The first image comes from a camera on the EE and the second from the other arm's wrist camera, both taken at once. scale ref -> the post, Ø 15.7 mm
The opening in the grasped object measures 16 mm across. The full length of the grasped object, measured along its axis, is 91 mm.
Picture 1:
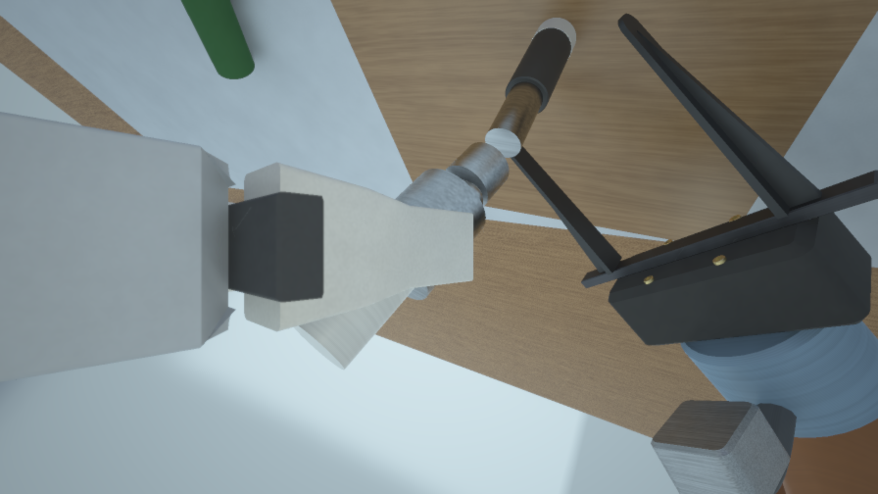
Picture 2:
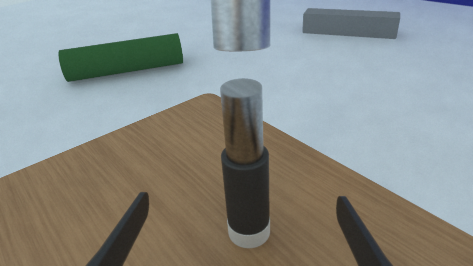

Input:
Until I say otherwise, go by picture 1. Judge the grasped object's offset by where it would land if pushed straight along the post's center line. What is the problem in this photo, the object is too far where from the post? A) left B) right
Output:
A
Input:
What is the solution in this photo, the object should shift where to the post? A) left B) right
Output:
B
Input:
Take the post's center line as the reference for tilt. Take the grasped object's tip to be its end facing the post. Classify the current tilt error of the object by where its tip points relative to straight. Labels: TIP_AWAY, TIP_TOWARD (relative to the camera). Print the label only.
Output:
TIP_AWAY
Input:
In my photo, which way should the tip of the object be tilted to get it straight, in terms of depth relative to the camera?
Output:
Toward the camera
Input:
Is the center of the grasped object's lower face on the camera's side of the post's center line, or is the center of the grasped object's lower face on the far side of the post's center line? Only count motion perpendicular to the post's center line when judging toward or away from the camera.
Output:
camera's side
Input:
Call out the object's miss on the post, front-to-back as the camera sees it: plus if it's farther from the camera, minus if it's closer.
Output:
-1.5 mm
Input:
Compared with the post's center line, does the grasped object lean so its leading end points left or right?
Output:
right
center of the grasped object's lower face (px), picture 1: (487, 164)
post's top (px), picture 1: (502, 143)
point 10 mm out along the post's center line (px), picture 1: (494, 160)
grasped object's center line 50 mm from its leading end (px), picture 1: (409, 247)
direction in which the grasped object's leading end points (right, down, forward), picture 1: [0.58, -0.66, 0.47]
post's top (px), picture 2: (241, 87)
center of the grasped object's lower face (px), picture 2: (242, 47)
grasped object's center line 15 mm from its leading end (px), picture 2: (240, 1)
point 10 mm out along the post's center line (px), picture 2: (239, 62)
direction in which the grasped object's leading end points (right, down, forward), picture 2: [0.04, 0.93, 0.37]
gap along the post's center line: 14.8 mm
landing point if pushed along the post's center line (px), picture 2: (243, 84)
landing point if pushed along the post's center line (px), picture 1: (500, 139)
